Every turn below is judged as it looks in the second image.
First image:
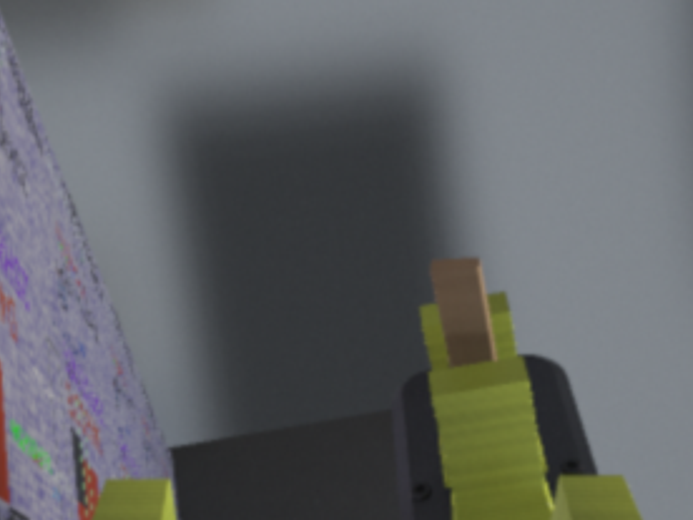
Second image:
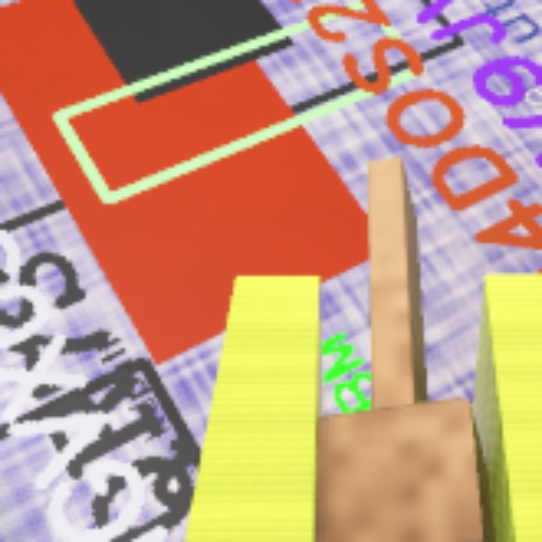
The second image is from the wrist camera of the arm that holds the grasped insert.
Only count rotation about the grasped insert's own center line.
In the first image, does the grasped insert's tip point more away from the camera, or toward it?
Toward
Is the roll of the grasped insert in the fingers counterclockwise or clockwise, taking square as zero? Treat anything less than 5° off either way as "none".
Counterclockwise
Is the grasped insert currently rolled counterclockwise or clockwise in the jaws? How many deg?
Counterclockwise, 11°
